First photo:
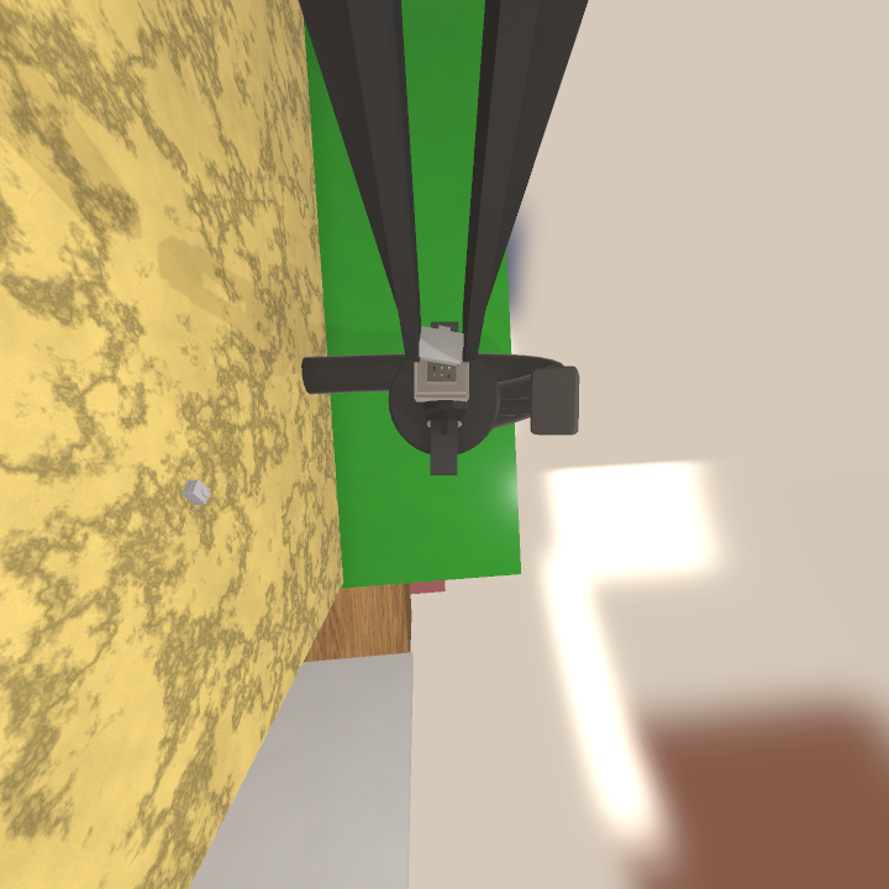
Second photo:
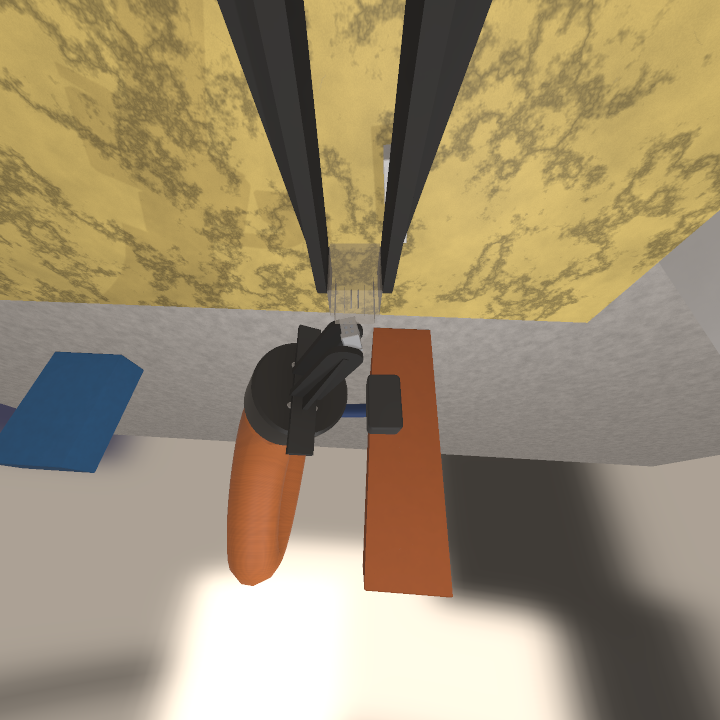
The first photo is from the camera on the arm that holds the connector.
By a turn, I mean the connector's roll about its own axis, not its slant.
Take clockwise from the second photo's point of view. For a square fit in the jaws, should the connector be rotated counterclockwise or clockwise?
clockwise
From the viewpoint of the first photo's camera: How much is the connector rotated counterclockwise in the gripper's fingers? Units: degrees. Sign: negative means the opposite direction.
-9
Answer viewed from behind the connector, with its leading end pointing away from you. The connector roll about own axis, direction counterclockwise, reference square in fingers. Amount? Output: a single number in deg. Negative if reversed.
-9
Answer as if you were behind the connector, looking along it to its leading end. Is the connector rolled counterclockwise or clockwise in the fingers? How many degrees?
clockwise, 9 degrees
